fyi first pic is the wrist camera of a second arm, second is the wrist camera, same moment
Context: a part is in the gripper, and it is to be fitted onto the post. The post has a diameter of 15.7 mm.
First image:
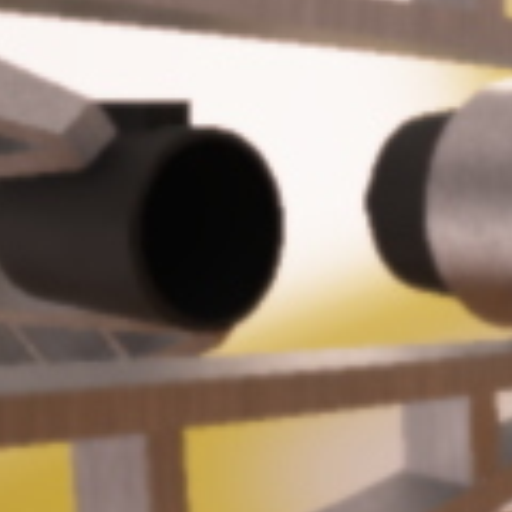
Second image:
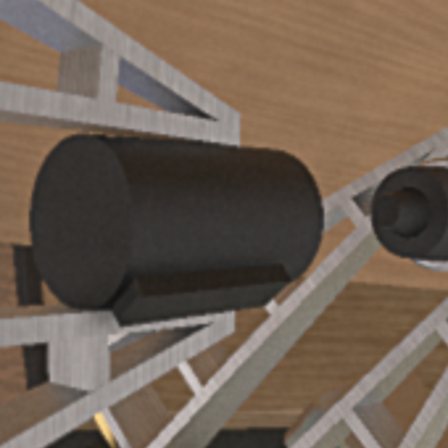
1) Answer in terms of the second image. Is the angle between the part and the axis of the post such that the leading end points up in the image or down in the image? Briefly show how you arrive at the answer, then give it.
Leading end at [270, 218]
30 mm back along its center line: [95, 221]
If it were straight, that would be at [96, 211]
The difference has a component of 10.8 px down in the image
At about 9.53 px/mm, that's 10.8 / 9.53 = 1.1 mm
Its tail end leans asin(1.1 / 30) = 2° that way, so its leading end points up in the image
So: up
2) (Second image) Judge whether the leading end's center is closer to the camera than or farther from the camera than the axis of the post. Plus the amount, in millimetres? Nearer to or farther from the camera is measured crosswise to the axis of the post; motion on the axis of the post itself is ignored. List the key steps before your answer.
The second image: leading end at [270, 218], post at [386, 211]
The first image: leading end at [211, 230], post at [383, 201]
Let g be the gap along the axis, d the offset away from the second image's camera, and s the offset downward in the second image
s ≈ 1.8 mm
In the second image it looks 15.4 mm out along the axis: 0.53 g + 0.85 d - 0.01 s = 15.4
In the first image it looks 2.9 mm across the axis (down is positive): 0.72 d - 0.7 s = 2.9
Solving: g = 19.8 mm, d = 5.8 mm
So: farther, 5.8 mm
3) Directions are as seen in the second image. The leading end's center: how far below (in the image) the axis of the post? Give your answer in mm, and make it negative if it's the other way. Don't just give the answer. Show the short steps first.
Leading end at [270, 218], post at [386, 211]
Gap along the axis ≈ 19.6 mm
Pushed straight on, it lands at [352, 221]
Its miss has a component of 12.3 px down in the image
Scale that way ≈ 6.75 px/mm
Offset = 12.3 / 6.75 = 1.8 mm
So: +1.8
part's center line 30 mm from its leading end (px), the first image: [66, 213]
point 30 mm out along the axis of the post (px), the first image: [203, 196]
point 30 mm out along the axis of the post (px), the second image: [253, 202]
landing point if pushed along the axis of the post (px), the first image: [333, 237]
